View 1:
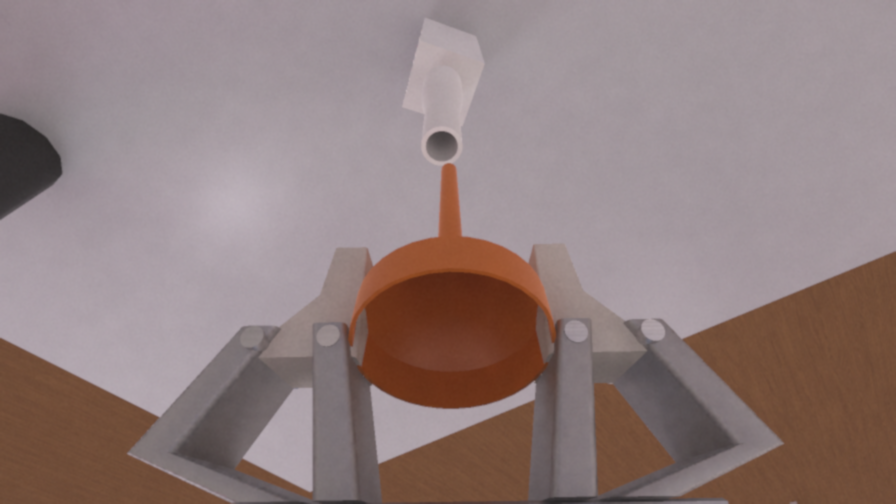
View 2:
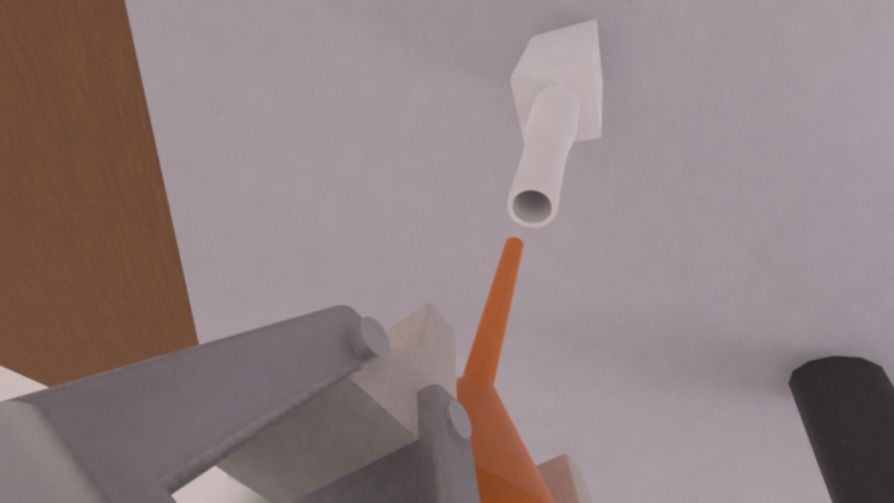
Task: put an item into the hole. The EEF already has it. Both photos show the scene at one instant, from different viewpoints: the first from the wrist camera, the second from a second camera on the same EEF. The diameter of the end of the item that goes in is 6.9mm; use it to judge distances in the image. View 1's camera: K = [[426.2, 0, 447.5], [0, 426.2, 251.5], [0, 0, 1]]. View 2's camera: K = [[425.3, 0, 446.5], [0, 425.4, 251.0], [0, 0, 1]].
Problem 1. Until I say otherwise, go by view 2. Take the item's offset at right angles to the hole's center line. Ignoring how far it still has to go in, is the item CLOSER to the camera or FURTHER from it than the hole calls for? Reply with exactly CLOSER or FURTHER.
CLOSER

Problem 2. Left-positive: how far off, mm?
2.3 mm

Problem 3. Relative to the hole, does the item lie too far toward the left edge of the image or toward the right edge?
It lies too far toward the left edge.
